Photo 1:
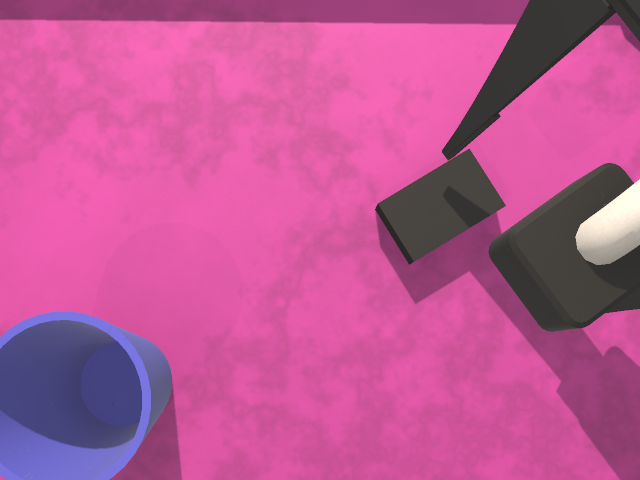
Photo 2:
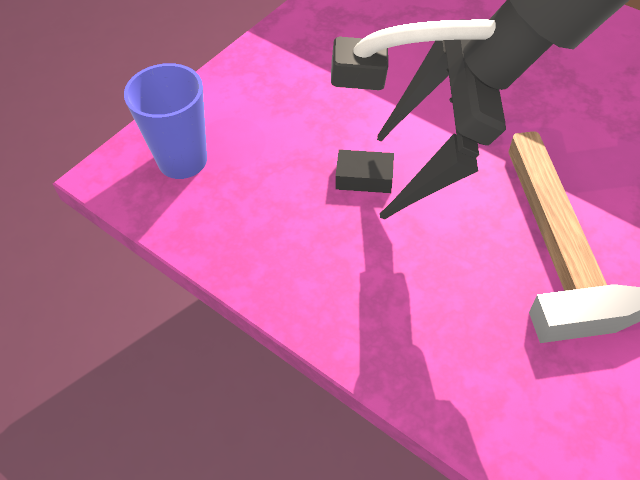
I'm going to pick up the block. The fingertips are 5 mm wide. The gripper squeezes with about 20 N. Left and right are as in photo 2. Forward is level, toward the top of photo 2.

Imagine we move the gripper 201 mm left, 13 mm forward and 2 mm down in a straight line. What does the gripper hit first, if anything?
The cup
